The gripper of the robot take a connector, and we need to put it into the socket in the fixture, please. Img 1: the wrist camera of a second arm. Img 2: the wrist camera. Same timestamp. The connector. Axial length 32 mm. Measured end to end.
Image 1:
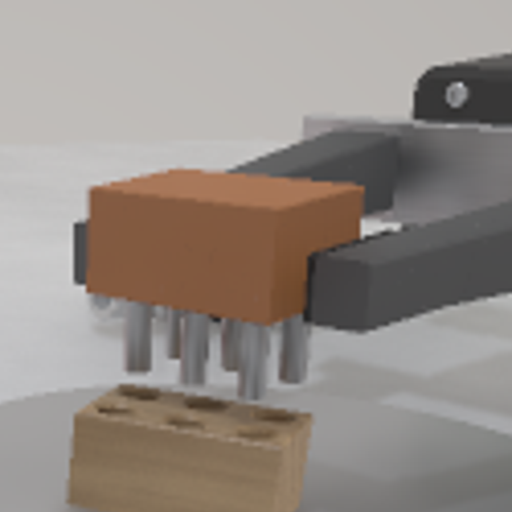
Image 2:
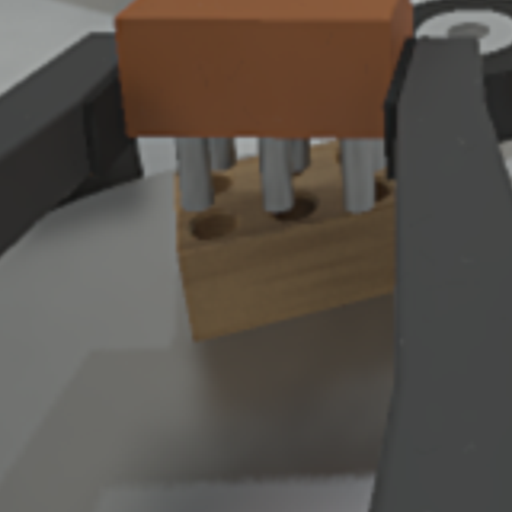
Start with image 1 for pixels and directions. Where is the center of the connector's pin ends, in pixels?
(213, 375)
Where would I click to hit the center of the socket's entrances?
(195, 412)
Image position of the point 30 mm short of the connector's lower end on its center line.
(222, 199)
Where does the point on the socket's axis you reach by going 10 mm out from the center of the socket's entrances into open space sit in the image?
(202, 355)
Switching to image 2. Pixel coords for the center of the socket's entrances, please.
(288, 185)
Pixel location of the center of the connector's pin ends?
(288, 183)
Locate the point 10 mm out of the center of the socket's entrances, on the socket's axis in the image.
(281, 133)
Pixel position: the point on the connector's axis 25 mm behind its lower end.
(277, 33)
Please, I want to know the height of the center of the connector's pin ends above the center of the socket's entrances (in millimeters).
5.1 mm
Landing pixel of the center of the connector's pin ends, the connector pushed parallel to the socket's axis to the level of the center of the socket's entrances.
(291, 210)
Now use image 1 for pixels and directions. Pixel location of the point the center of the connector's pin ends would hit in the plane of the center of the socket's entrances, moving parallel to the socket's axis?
(209, 403)
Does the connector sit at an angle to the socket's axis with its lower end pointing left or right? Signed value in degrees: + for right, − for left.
+4
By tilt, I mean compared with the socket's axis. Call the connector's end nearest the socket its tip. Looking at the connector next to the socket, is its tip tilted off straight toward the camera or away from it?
Its tip is tilted off away from the camera.
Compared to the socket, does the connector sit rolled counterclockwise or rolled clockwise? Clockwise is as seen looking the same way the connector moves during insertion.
clockwise
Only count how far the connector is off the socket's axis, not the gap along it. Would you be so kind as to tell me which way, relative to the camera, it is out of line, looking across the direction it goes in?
Away from the camera
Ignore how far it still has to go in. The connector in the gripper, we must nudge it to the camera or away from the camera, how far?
To the camera, 6.9 mm.
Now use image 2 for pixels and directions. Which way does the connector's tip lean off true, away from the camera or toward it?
Toward
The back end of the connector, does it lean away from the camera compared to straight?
Yes
